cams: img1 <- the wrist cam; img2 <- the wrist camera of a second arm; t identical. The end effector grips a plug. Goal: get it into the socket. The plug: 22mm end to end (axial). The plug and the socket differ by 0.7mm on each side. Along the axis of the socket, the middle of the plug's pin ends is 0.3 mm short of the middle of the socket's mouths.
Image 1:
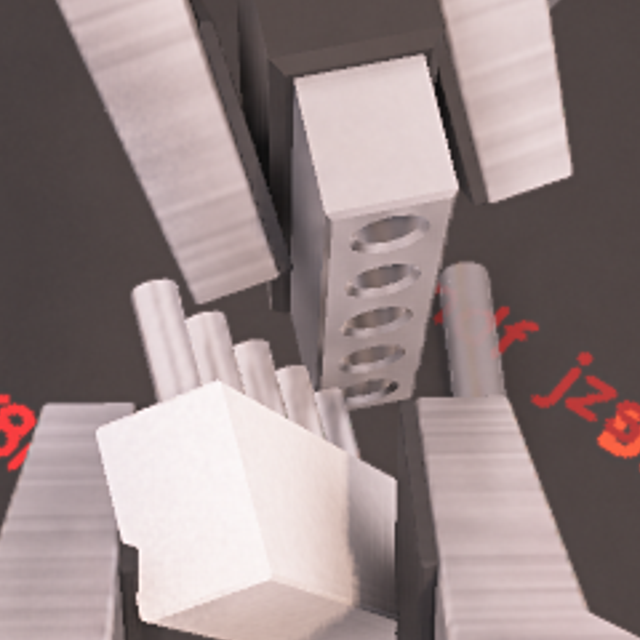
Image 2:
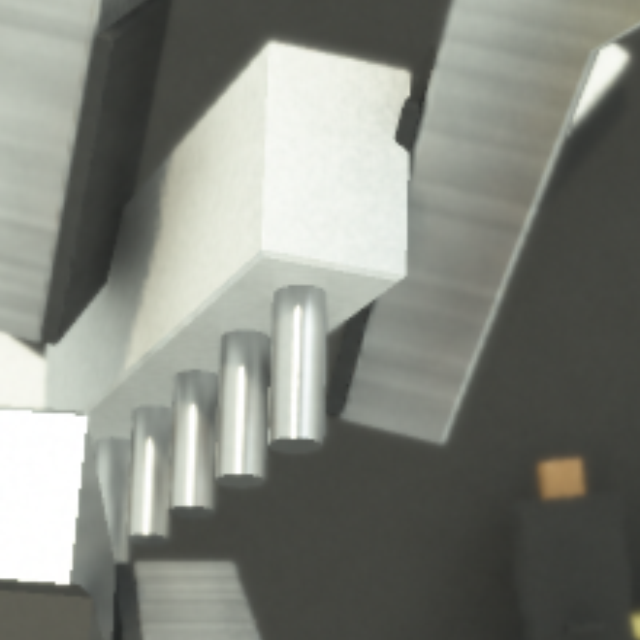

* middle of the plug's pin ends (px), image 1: [248, 348]
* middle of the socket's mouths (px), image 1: [376, 322]
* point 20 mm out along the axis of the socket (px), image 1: [437, 575]
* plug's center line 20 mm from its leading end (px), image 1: [316, 601]
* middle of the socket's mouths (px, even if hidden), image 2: [41, 508]
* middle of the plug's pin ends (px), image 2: [191, 512]
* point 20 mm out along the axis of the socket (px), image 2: [72, 229]
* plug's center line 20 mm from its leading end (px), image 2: [203, 227]
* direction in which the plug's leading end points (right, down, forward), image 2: [-0.06, 0.98, -0.19]
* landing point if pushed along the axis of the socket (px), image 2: [191, 516]
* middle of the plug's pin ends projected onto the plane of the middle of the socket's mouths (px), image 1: [247, 344]
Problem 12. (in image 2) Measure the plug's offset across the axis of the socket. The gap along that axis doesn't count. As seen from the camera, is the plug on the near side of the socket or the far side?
near
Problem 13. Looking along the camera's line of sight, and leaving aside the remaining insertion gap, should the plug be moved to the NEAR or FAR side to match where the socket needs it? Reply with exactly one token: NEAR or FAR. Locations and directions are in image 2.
FAR
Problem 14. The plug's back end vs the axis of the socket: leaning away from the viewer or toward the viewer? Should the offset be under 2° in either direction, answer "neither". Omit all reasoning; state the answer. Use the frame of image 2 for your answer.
neither
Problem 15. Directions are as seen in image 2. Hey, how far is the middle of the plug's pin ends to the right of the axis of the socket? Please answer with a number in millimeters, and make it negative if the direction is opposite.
9.9
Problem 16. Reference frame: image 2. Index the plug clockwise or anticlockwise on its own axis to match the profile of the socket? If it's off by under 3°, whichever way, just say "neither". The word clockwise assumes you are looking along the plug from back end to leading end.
clockwise
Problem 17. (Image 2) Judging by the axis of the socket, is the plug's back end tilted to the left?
yes
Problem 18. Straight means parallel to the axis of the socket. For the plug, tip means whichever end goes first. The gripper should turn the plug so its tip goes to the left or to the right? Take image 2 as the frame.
So the tip goes to the left.
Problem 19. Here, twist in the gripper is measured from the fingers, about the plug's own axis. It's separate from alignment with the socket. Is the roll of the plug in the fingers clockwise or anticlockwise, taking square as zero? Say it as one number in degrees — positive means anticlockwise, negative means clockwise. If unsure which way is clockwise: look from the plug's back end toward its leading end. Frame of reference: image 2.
23
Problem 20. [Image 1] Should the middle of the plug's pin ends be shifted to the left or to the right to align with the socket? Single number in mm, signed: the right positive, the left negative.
9.9
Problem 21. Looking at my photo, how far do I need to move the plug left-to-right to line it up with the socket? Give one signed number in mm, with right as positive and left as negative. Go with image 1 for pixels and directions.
+9.9 mm
